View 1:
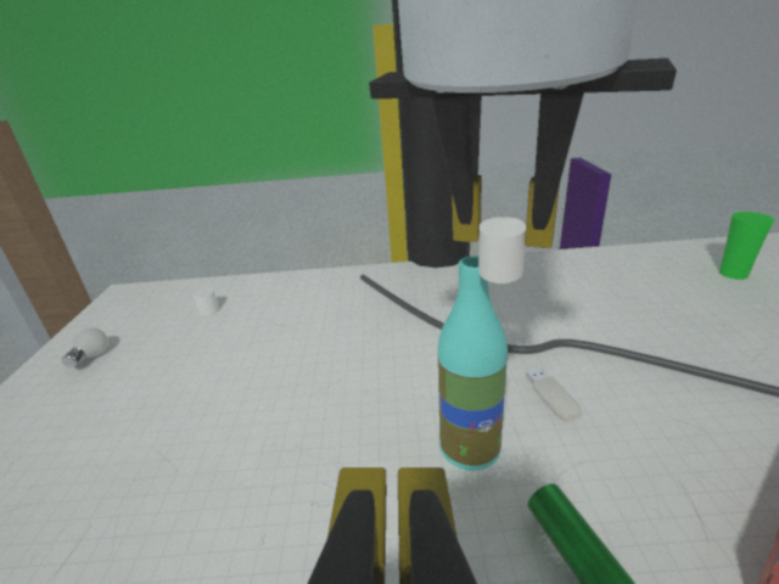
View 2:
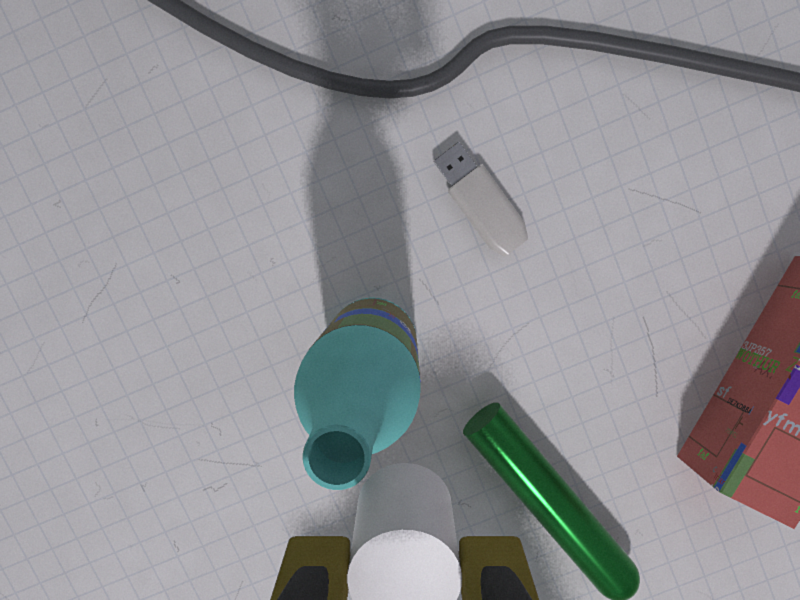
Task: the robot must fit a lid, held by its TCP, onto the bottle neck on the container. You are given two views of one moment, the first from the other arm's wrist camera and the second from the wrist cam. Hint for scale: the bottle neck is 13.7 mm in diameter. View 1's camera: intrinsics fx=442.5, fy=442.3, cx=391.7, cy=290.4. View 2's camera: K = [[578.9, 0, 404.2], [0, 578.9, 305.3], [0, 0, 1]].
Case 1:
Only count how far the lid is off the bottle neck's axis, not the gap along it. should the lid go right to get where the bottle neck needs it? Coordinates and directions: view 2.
no

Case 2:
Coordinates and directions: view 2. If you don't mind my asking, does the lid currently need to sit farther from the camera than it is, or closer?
closer

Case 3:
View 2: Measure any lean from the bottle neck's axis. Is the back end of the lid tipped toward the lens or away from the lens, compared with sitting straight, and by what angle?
Away from the lens, 6°

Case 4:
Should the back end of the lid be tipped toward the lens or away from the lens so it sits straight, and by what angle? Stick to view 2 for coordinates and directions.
Toward the lens, 6°

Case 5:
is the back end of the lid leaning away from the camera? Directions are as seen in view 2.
yes
